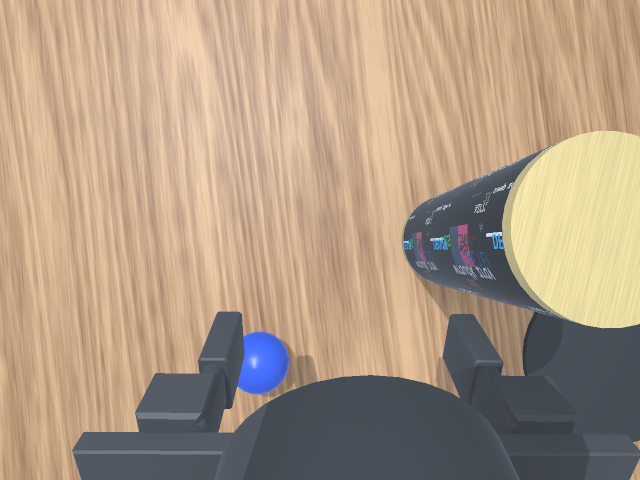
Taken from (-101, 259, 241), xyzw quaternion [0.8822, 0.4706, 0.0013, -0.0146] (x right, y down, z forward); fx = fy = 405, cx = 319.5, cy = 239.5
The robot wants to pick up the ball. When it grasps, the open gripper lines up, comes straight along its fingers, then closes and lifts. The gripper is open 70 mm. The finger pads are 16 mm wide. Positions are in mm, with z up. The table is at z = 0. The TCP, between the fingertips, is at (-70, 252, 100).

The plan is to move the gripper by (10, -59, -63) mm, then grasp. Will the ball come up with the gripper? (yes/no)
no

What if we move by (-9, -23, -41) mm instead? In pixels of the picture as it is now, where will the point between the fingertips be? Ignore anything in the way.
(283, 328)

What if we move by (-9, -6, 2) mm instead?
(316, 325)
